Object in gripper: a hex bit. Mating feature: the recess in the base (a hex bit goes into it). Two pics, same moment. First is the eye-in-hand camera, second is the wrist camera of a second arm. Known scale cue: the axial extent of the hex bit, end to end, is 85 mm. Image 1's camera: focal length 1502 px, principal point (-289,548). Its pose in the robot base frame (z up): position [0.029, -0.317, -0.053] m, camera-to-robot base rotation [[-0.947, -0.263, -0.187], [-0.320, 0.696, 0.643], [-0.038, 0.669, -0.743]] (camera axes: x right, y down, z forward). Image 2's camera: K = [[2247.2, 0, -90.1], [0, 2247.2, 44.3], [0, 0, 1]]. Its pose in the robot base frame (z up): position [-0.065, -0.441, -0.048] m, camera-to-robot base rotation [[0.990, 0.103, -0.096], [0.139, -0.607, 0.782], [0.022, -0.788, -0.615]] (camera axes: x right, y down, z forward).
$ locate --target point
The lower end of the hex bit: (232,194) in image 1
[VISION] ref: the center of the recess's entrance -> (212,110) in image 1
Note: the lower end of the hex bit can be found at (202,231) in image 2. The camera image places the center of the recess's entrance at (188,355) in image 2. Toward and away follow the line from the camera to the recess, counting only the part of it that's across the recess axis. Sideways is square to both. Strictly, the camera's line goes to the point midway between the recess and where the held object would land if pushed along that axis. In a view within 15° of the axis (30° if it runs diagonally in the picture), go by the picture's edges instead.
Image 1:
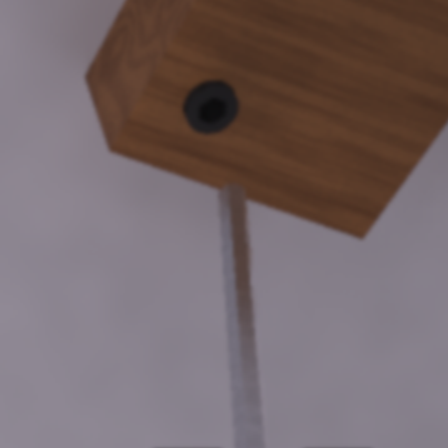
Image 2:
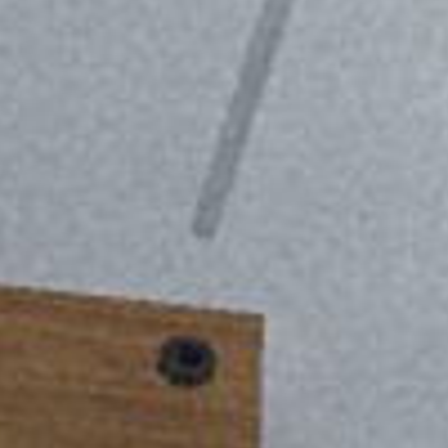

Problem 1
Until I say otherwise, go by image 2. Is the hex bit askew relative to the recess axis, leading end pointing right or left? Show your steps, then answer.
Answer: Leading end at (202,231)
30 mm back along its center line: (274,15)
If it were straight, that would be at (231,21)
The difference has a component of 41.7 px right
At about 9.6 px/mm, that's 41.7 / 9.6 = 4.3 mm
Its rear end leans asin(4.3 / 30) = 8° that way, so its leading end points left
=> left

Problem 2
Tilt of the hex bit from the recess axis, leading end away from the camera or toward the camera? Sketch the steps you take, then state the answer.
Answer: Leading end at (202,231)
30 mm back along its center line: (274,15)
If it were straight, that would be at (231,21)
The difference has a component of 15.1 px away from the camera
At about 5.66 px/mm, that's 15.1 / 5.66 = 2.7 mm
Its rear end leans asin(2.7 / 30) = 5° that way, so its leading end points toward the camera
=> toward

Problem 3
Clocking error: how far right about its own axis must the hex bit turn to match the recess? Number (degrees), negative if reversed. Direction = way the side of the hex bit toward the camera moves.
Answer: -19

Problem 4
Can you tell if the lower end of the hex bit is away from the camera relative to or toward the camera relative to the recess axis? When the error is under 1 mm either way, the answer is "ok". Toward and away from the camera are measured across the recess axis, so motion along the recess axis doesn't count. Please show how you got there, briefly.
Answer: Image 2: leading end at (202,231), recess at (188,355)
Image 1: leading end at (232,194), recess at (212,110)
Let g be the gap along the axis, d the offset away from image 2's camera, and s the offset to the right in image 2
s ≈ -0.3 mm
In image 2 it looks 14.0 mm out along the axis: 0.7 g + 0.71 d = 14.0
In image 1 it looks -2.0 mm across the axis (right is positive): -0.82 d - 0.57 s = -2.0
Solving: g = 17.3 mm, d = 2.6 mm
=> away
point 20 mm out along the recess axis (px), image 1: (247,186)
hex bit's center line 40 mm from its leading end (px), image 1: (247,390)
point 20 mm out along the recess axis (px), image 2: (205,229)
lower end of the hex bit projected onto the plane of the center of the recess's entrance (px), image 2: (187,339)
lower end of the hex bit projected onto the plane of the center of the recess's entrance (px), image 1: (203,128)
